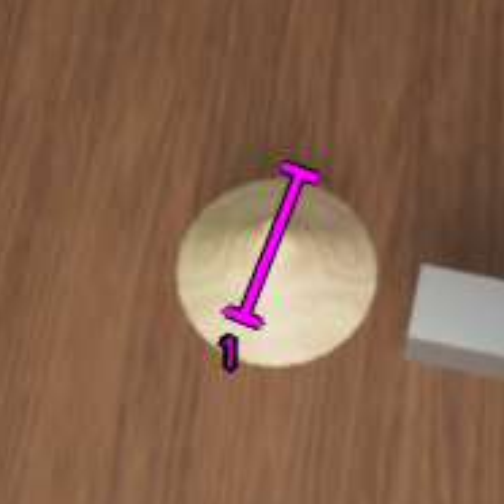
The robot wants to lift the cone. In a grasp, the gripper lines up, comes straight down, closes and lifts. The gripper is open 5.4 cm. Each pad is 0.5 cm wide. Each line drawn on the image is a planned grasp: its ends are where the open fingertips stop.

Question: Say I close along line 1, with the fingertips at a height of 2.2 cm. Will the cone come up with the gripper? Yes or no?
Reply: No
